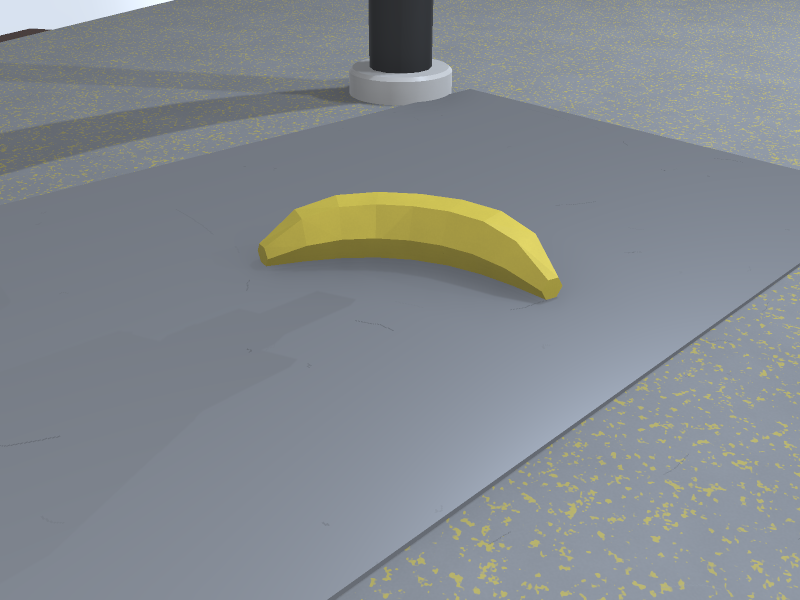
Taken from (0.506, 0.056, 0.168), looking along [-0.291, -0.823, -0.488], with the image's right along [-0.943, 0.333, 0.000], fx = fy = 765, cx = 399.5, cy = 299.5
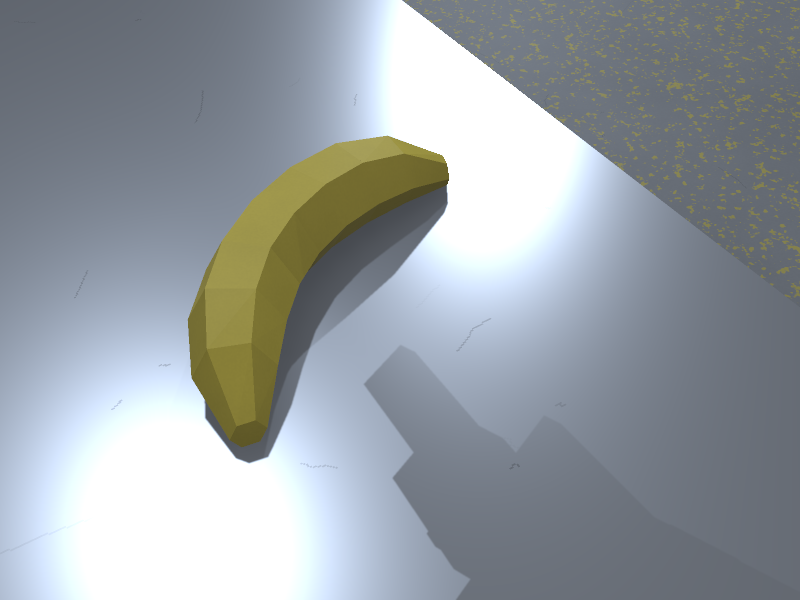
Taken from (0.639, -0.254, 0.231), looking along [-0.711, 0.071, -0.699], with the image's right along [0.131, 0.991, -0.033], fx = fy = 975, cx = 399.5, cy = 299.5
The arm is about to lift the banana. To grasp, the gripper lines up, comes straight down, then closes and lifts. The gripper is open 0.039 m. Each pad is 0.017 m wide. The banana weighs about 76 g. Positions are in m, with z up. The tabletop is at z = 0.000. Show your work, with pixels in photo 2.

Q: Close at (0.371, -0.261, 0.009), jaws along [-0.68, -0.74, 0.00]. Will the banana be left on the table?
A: Open fingertips: (261, 209) and (346, 248)
Their height above the table: 0.009 m
Way in: clear.
The fingers overlap it by 0.020 m from their tips.
Width at the pads: 0.033 m
Once gripped, the pads press on it head-on.
Weight: about 76 g
Center of mass: (296, 247), 0.017 m horizontally from the middle of where it's gripped
The pads can hold that.
Answer: No
